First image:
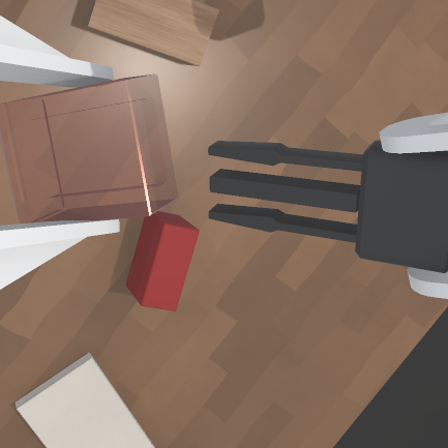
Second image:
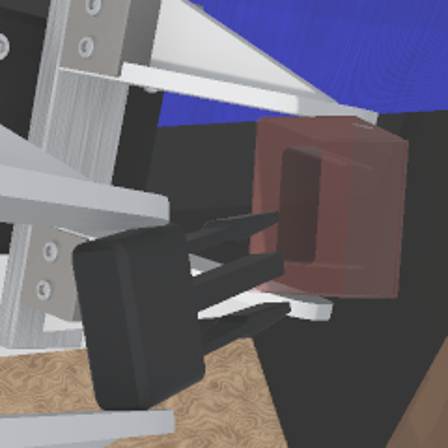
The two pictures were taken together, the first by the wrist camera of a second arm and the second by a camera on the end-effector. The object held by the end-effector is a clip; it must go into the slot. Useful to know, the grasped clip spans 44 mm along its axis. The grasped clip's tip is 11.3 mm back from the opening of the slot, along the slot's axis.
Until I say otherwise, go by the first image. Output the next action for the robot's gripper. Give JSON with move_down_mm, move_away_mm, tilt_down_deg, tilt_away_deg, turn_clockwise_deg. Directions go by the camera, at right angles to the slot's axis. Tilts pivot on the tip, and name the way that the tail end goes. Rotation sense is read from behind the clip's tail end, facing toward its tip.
{"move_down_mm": -9.4, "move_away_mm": -1.2, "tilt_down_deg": -13, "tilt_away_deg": 3, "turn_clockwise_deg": 7}
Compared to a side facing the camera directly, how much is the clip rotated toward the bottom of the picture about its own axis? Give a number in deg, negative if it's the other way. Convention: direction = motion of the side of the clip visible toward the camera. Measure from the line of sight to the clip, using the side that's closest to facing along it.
21
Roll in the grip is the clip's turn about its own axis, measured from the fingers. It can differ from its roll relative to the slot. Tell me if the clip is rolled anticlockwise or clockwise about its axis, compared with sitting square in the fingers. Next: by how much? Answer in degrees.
1° clockwise
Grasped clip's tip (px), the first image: [213, 180]
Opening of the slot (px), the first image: [154, 141]
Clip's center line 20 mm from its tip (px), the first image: [313, 193]
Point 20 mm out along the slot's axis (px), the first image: [247, 128]
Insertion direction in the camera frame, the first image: [-0.87, 0.10, 0.49]
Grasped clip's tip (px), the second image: [269, 263]
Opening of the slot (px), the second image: [298, 205]
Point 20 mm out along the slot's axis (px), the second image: [250, 195]
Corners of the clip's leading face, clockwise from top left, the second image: [247, 214], [278, 211], [291, 312], [260, 313]
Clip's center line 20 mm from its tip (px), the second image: [204, 290]
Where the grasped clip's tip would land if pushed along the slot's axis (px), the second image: [295, 265]
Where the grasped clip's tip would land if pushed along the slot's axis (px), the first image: [162, 185]
